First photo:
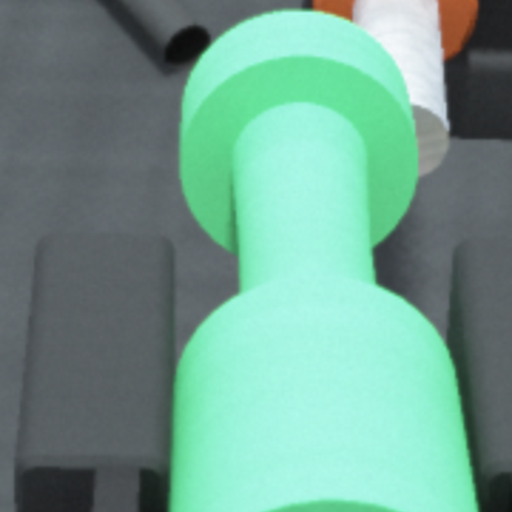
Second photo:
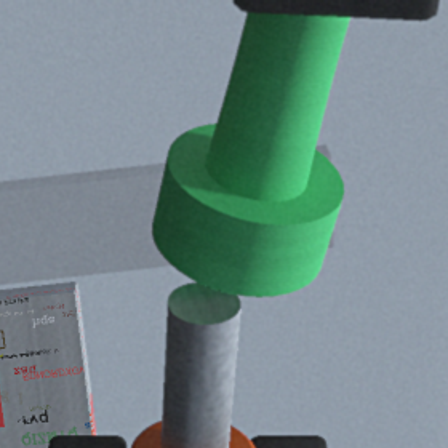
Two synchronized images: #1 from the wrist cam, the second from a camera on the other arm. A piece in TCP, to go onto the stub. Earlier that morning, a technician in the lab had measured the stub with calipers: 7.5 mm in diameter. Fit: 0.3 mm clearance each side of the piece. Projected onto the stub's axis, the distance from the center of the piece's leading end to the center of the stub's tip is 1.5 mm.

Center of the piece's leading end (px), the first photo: (296, 115)
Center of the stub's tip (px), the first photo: (402, 141)
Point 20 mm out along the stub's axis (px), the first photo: (410, 289)
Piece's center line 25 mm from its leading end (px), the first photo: (305, 260)
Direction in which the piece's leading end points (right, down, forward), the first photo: [0.01, -0.46, 0.89]
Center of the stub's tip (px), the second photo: (204, 302)
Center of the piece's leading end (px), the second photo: (236, 244)
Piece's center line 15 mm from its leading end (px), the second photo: (269, 122)
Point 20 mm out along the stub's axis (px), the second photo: (216, 128)
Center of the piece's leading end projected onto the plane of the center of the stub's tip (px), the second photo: (235, 256)
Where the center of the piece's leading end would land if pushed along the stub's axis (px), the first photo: (296, 105)
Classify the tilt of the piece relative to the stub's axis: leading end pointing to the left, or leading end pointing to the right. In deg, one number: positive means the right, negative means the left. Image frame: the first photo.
-2
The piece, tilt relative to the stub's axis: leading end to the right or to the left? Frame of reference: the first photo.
Left
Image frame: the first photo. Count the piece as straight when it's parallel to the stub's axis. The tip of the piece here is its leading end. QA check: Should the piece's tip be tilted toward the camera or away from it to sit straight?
The tip should be tilted 8° toward the camera.
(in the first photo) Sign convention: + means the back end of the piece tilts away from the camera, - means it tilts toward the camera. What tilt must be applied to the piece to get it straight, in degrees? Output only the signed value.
+8
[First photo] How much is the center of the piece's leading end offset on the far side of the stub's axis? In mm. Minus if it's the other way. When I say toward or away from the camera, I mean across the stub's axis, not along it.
-3.7
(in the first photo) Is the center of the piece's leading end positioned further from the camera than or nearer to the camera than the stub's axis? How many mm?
Nearer, 3.7 mm
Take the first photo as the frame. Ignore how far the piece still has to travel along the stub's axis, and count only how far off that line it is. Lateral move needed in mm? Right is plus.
8.5 mm
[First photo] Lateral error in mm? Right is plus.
-8.5 mm
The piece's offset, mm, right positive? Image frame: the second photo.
2.9 mm
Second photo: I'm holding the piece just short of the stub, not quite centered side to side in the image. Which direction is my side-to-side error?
Rightward.
